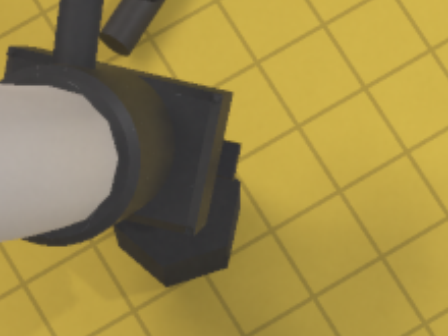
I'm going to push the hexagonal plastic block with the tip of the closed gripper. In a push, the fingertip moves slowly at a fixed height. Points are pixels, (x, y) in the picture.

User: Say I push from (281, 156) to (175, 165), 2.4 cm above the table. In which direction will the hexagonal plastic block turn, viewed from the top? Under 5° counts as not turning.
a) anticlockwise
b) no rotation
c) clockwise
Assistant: a
